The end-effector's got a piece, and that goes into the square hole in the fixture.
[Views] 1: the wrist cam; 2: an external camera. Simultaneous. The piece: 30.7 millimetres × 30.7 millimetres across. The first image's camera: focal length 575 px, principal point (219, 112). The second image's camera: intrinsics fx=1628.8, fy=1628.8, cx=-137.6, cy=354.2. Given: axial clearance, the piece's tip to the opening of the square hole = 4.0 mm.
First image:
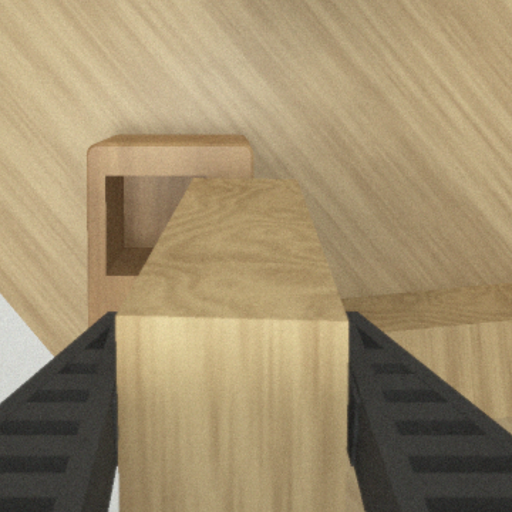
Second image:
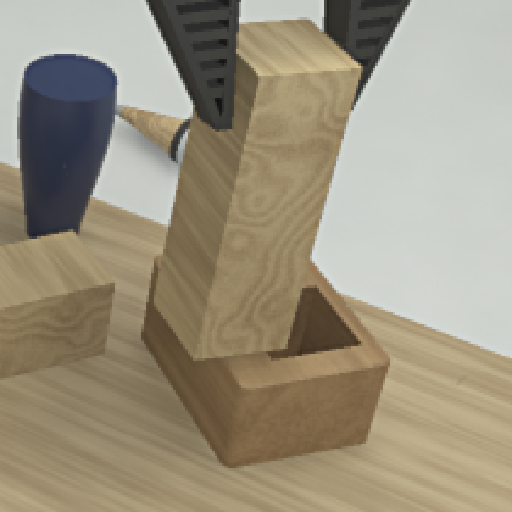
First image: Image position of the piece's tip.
(244, 229)

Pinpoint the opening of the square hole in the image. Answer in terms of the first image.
(156, 225)

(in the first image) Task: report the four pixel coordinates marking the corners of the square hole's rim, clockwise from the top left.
(105, 175), (206, 175), (206, 276), (106, 275)

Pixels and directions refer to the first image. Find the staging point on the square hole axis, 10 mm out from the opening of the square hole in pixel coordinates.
(152, 234)

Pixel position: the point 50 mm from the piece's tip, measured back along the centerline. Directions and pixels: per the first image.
(240, 296)

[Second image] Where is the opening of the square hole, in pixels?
(294, 321)

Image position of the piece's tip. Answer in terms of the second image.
(218, 325)

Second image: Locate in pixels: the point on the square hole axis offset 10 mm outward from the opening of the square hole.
(300, 296)

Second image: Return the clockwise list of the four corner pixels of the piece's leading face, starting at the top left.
(152, 302), (240, 291), (285, 348), (194, 360)

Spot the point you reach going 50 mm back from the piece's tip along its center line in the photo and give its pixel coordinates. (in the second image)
(251, 186)

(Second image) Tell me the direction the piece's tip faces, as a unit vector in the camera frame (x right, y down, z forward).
[-0.06, 0.80, 0.60]

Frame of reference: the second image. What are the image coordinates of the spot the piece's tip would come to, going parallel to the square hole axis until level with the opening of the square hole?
(216, 335)

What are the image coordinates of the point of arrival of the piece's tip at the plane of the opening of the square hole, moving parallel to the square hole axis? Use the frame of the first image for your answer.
(244, 226)

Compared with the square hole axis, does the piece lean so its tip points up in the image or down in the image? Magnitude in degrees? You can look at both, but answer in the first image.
Up, 2°

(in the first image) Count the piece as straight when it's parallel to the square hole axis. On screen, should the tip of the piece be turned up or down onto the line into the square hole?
down

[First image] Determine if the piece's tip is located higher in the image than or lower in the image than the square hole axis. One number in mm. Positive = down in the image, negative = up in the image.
0.0

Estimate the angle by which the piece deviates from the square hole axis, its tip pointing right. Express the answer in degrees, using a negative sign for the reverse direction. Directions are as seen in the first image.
3

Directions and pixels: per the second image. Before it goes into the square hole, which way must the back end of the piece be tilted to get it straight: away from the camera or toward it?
The back end must be tilted 3° toward the camera.

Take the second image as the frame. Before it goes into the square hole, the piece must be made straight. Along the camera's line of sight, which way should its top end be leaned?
Toward the camera

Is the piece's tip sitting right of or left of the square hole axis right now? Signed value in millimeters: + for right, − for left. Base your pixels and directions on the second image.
-22.4

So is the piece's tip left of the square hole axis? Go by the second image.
Yes

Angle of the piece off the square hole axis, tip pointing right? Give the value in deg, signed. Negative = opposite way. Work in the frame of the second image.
-1
